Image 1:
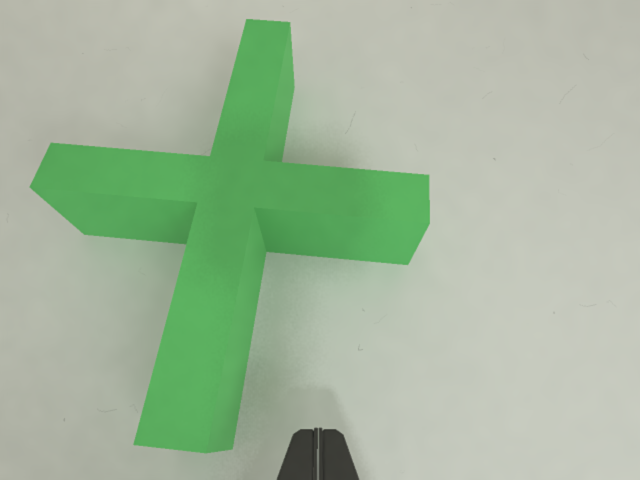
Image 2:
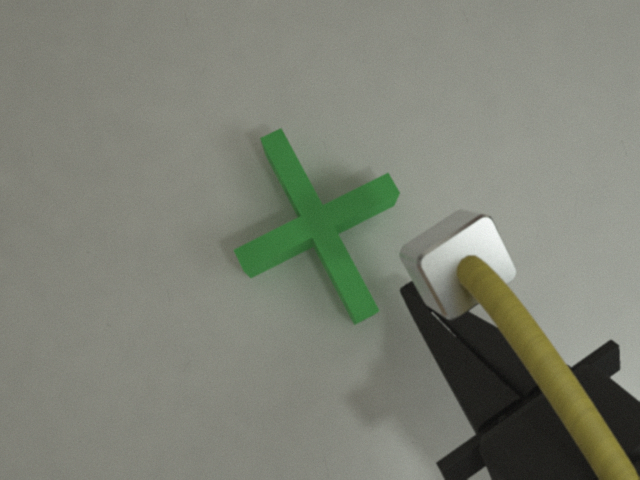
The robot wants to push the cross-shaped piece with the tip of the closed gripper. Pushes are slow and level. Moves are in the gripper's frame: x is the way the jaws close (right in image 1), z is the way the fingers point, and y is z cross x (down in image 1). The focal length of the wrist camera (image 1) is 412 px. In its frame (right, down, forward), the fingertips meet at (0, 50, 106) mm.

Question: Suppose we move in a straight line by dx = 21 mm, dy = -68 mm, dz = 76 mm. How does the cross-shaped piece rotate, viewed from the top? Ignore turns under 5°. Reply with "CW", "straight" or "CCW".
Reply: CCW

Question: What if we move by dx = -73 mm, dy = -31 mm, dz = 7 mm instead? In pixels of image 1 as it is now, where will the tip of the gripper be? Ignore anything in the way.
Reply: (18, 314)

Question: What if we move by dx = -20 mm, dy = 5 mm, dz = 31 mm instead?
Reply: (256, 370)
